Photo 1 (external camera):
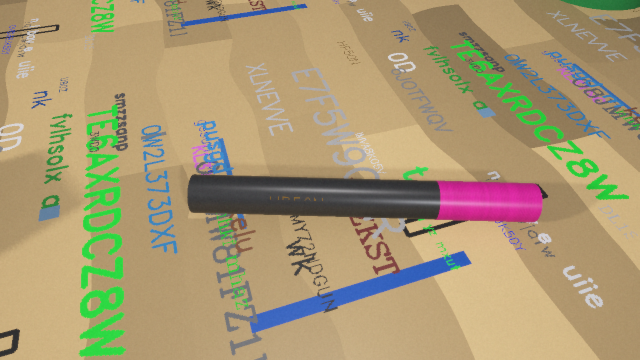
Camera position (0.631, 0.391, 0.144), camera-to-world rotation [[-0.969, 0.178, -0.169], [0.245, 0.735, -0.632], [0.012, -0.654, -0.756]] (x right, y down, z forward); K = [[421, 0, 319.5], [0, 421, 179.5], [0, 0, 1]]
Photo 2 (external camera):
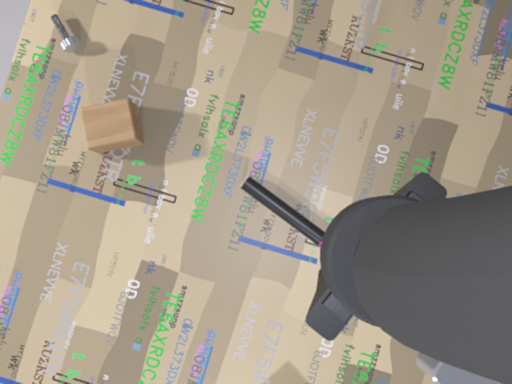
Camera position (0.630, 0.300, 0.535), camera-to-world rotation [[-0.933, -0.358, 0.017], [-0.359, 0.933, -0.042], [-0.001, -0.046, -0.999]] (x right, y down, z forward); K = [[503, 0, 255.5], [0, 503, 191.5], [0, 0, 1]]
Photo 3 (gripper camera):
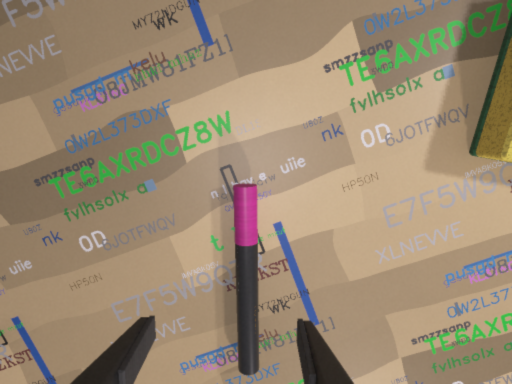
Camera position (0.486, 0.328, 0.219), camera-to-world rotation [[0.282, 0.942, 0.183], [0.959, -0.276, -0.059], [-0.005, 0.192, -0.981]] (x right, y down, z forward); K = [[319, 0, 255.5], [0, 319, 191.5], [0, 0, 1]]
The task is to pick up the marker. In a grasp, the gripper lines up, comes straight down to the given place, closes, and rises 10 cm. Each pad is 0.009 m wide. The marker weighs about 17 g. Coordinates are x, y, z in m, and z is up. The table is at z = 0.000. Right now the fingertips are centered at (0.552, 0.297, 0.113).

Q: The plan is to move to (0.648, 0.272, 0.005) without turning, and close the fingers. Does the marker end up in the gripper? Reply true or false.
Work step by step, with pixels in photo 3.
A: Open fingertips: (212, 357) and (280, 358)
Their height above the table: 0.005 m
Way in: clear.
The fingers overlap it by 0.011 m from their tips.
Width at the pads: 0.015 m
Once gripped, the pads press on it head-on.
Weight: about 17 g
Center of mass: (247, 281), 0.065 m horizontally from the middle of where it's gripped
The pads can hold that.
Answer: true

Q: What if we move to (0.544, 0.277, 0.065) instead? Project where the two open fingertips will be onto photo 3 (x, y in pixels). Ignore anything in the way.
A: (143, 265) and (243, 267)
